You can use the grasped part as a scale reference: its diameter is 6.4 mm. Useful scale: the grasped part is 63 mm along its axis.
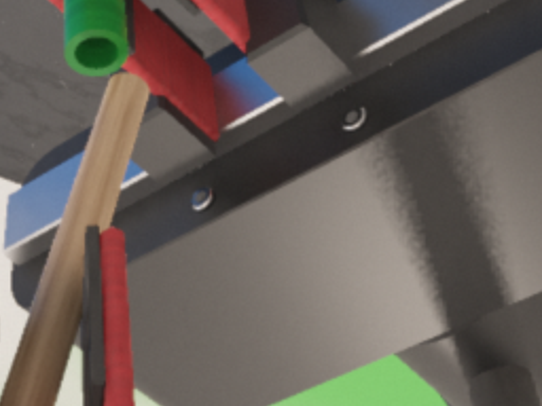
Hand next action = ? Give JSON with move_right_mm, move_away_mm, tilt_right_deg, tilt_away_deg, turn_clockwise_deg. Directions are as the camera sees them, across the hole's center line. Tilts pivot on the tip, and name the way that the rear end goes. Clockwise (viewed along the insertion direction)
{"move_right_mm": -4.6, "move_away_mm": -4.2, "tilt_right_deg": 16, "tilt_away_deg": 2, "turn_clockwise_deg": 0}
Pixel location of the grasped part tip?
x=128, y=88
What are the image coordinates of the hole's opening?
x=96, y=53
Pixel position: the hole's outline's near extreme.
x=95, y=36
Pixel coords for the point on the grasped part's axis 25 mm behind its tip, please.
x=89, y=210
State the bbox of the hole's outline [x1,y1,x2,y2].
[74, 36, 118, 69]
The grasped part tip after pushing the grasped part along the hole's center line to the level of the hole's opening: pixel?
x=127, y=71
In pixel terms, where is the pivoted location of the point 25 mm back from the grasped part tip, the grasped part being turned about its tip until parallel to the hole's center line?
x=138, y=218
